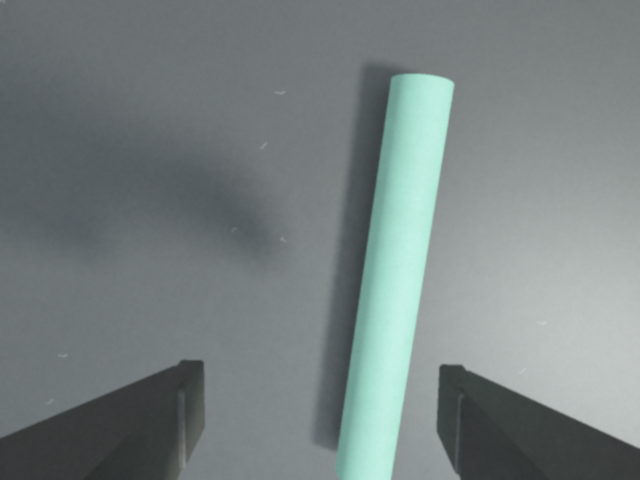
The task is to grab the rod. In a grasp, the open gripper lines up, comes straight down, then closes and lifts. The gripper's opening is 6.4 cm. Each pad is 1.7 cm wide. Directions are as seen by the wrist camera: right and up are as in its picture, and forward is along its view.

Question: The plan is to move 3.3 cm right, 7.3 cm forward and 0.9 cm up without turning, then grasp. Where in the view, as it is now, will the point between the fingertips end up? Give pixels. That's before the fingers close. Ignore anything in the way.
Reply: (397, 319)

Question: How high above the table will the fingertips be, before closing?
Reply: 1.2 cm

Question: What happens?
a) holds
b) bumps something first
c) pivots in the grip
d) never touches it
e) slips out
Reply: a
